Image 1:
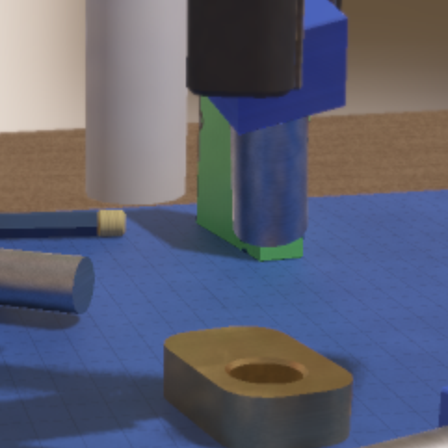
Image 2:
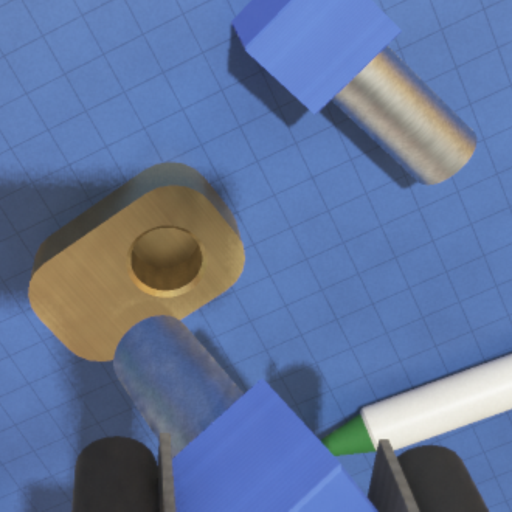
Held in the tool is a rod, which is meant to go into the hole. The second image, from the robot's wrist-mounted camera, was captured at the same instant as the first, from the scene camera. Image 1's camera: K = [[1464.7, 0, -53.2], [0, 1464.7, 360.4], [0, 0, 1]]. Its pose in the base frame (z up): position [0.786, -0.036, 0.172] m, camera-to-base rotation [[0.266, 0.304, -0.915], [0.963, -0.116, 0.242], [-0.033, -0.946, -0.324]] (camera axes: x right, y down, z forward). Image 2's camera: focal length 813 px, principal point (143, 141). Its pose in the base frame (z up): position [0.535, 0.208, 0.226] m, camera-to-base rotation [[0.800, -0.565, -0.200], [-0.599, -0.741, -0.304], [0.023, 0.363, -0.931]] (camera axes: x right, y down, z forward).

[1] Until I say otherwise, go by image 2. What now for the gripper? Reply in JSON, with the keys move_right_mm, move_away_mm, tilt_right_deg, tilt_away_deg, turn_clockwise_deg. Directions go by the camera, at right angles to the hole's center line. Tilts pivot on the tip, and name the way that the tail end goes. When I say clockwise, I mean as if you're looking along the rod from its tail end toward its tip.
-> {"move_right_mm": 4.6, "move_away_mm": -0.9, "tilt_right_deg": -22, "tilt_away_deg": -1, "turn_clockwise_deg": 0}
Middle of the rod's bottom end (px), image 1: (270, 225)
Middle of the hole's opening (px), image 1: (266, 370)
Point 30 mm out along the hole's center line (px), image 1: (271, 249)
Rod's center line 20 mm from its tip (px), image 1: (269, 154)
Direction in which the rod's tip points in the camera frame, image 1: [0.15, 0.76, 0.63]
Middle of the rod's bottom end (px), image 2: (152, 352)
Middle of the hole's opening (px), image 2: (166, 262)
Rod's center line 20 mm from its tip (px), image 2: (197, 412)
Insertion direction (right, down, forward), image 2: [-0.02, -0.36, 0.93]
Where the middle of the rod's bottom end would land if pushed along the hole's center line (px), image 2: (148, 266)
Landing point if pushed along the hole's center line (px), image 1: (264, 363)
